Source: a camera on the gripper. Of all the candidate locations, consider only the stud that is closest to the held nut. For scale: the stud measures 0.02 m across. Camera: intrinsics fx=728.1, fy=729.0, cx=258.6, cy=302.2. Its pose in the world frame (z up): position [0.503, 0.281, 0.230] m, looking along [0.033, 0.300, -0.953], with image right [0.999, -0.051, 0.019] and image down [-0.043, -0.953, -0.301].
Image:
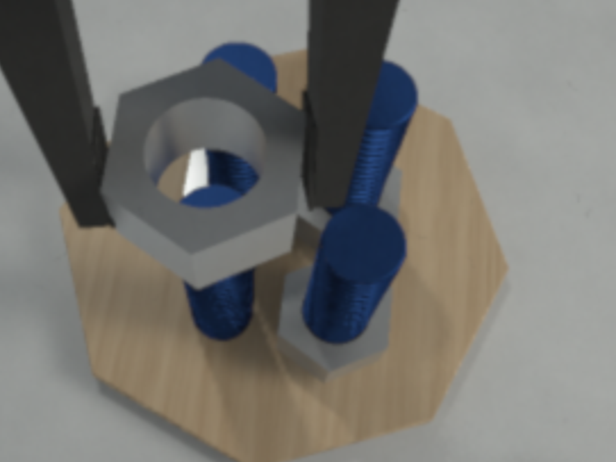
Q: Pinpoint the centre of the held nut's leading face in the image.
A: (210, 197)
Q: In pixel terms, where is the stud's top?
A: (213, 222)
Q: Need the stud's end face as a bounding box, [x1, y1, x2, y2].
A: [173, 185, 253, 259]
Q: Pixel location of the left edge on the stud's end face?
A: (173, 225)
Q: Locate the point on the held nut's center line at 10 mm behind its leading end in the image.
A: (207, 171)
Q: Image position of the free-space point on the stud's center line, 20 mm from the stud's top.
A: (209, 181)
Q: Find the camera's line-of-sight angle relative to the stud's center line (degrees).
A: 24
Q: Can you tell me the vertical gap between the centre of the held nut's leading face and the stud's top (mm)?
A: 26.2
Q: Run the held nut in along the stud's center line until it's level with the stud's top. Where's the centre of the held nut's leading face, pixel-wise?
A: (215, 248)
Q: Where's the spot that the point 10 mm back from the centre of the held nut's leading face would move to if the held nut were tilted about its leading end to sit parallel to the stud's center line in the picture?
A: (207, 172)
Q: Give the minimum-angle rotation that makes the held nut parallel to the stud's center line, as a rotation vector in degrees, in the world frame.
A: [0, 0, 0]
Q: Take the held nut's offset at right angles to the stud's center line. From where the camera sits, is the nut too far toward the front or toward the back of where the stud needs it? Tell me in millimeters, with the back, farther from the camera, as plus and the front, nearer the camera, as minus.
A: -6.5 mm
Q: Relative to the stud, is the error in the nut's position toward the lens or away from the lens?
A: Toward the lens
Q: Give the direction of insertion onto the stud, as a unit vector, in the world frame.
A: [0.00, 0.00, -1.00]
